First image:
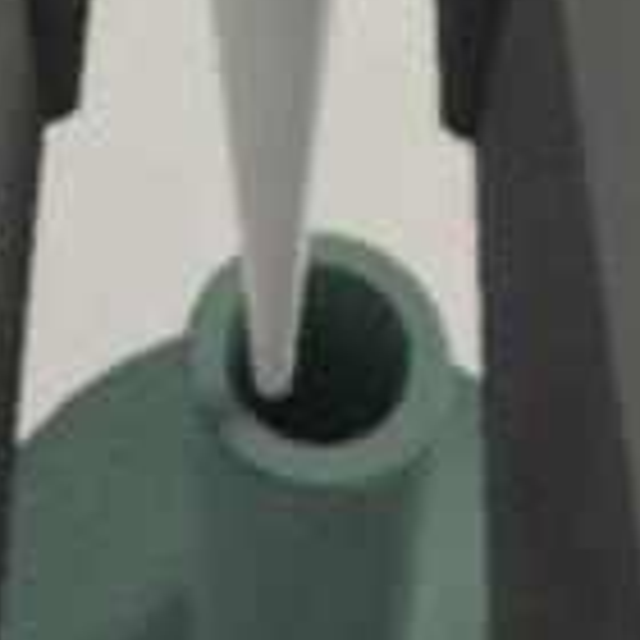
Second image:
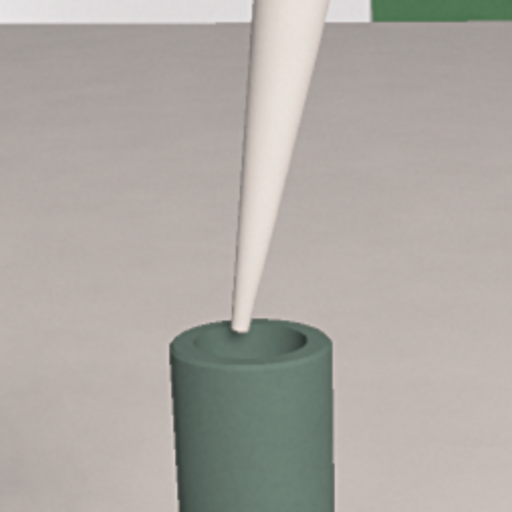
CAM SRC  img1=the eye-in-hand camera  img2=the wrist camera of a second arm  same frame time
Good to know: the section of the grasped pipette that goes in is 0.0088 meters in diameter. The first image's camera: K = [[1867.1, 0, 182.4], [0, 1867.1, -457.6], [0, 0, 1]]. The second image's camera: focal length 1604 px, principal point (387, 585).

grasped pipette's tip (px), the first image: (272, 382)
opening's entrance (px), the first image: (317, 351)
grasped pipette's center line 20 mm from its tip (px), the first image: (273, 134)
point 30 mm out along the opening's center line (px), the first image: (336, 53)
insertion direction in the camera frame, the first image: [0.02, 0.76, 0.65]
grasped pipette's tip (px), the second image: (239, 328)
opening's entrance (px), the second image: (250, 340)
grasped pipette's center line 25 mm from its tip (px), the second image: (279, 70)
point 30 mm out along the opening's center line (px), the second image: (238, 14)
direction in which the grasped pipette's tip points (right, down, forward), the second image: [-0.19, 0.87, 0.46]
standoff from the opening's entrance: 0 mm
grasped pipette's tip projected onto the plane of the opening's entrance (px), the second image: (239, 331)
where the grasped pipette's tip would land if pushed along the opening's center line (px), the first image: (272, 384)
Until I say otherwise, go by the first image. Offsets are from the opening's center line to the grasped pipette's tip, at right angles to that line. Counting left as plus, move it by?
-3 mm
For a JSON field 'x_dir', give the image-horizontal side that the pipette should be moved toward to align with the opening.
right
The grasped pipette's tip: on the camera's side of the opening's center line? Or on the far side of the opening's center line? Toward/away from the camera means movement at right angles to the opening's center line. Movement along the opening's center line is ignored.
camera's side
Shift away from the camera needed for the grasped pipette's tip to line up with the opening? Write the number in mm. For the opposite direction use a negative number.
2
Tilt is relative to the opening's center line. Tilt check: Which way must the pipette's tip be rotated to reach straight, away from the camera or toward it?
The tip must be rotated 11° away from the camera.
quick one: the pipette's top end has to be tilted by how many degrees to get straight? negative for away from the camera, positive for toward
+11°
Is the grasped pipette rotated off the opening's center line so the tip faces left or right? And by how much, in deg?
right, 1°
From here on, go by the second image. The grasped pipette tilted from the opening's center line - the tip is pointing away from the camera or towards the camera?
away
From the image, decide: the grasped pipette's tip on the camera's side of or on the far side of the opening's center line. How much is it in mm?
far side, 3 mm
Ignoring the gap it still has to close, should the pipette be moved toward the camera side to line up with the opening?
Yes
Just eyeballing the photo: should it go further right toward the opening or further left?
It should go further right.
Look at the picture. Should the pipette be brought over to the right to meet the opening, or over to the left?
right
